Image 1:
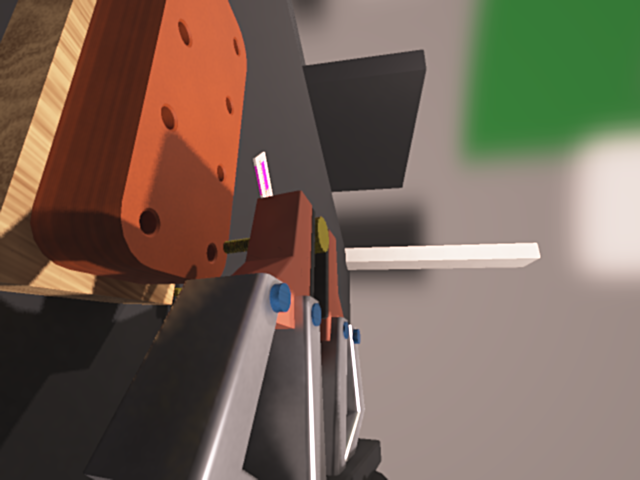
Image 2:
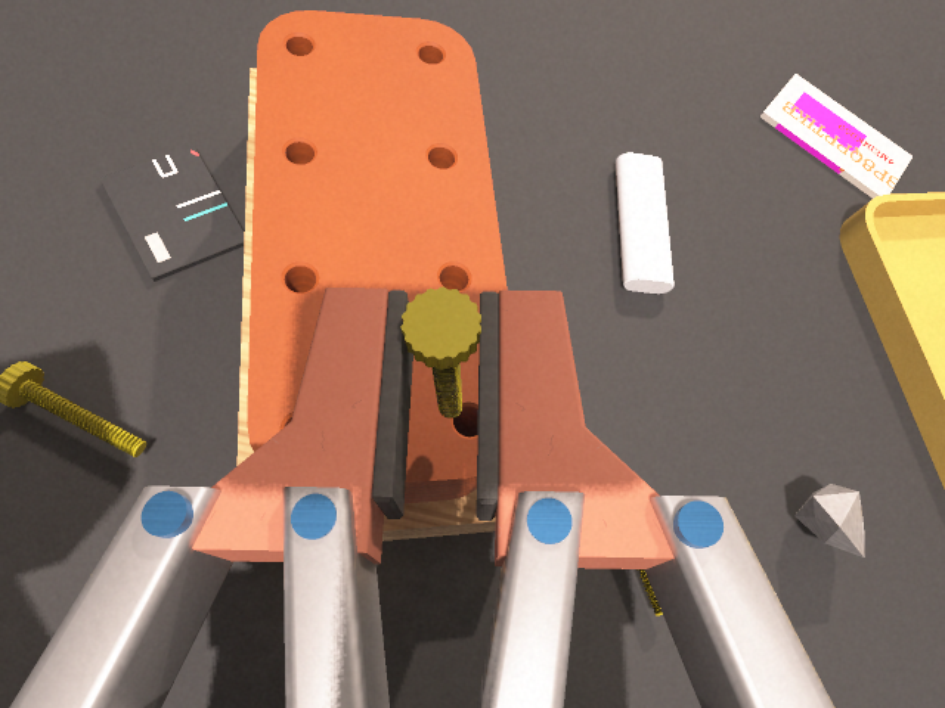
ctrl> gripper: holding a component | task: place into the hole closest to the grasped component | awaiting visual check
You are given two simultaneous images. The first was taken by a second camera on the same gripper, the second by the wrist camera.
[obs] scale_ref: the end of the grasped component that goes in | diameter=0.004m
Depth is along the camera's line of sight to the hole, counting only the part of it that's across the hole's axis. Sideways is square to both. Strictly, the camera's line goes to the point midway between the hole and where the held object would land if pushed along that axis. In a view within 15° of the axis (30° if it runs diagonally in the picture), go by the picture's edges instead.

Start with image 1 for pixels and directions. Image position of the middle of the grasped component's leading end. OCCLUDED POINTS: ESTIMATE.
[226, 247]
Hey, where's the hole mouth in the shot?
[212, 253]
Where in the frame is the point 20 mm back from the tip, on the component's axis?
[286, 239]
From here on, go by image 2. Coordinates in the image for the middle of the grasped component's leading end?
[450, 407]
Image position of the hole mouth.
[469, 420]
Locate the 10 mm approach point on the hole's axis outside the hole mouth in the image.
[480, 402]
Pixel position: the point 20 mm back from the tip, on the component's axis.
[445, 358]
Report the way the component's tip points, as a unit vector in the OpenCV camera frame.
[0.00, 0.41, 0.91]
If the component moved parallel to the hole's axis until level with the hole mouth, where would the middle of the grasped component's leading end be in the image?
[444, 419]
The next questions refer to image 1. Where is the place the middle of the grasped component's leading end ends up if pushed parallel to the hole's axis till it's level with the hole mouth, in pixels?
[205, 248]
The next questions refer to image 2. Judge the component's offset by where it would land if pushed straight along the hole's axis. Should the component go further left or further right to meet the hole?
right
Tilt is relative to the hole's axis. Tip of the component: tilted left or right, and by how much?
Right by 10°
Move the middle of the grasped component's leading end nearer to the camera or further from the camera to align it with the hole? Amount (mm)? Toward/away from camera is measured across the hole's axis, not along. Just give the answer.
Further, 2.0 mm
